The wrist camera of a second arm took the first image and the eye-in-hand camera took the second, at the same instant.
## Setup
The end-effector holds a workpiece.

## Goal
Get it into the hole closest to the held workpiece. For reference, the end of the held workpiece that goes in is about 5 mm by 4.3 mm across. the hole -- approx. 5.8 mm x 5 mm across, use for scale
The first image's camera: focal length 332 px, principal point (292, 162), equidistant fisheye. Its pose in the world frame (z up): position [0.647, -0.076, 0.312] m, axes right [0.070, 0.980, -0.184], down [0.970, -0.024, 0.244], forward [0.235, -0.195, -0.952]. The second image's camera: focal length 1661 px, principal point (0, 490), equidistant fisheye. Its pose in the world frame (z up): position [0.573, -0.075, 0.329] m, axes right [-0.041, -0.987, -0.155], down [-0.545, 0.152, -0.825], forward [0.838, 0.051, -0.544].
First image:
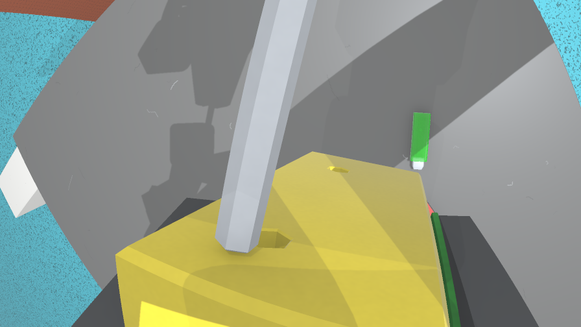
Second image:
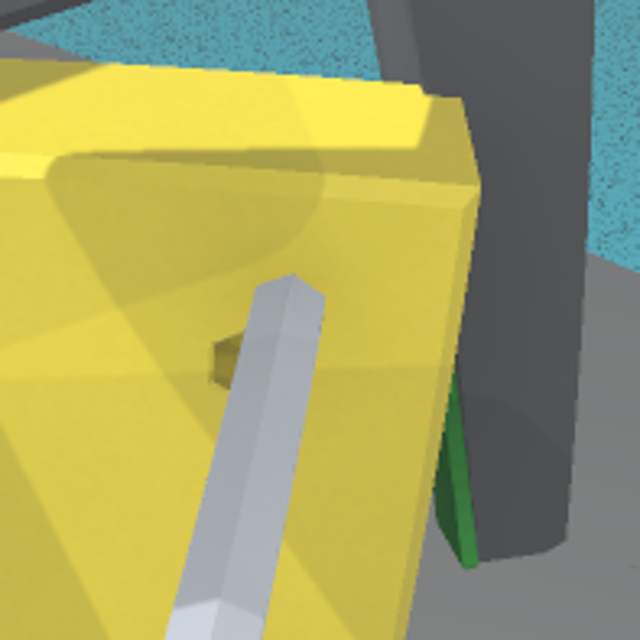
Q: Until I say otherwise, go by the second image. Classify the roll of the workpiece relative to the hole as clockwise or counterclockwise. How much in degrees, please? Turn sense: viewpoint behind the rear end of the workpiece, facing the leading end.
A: 2° clockwise

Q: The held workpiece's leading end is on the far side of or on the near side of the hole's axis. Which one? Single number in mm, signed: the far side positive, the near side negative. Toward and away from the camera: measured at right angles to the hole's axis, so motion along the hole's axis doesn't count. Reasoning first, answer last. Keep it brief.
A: The second image: leading end at (289, 305), hole at (252, 368)
The first image: leading end at (236, 243), hole at (268, 237)
Let g be the gap along the axis, d the offset away from the second image's camera, and s the offset to the right in the second image
s ≈ 2.3 mm
In the second image it looks -4.0 mm out along the axis: 0.55 g + 0.84 d - 0.02 s = -4.0
In the first image it looks -1.2 mm out along the axis: 0.9 g + 0.42 d + 0.12 s = -1.2
Solving: g = 0.8 mm, d = -5.2 mm
Answer: -5.2

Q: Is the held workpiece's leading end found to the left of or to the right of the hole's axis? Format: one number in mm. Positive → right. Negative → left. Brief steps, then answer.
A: Leading end at (289, 305), hole at (252, 368)
Gap along the axis ≈ 0.9 mm
Pushed straight in, it lands at (289, 298)
Its miss has a component of 35.5 px right
Scale that way ≈ 15.69 px/mm
Offset = 35.5 / 15.69 = 2.3 mm
Answer: 2.3
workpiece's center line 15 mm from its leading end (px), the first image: (263, 113)
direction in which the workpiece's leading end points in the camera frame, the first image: [-0.24, 0.94, 0.24]
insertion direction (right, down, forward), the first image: [-0.13, 0.97, 0.22]
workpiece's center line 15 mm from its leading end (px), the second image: (259, 444)
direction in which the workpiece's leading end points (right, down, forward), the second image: [0.25, -0.60, 0.76]
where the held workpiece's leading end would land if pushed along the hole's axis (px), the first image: (235, 249)

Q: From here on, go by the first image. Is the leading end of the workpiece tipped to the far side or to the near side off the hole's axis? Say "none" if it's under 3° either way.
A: none

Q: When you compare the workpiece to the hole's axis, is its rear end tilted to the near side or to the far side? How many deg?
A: 2° to the near side
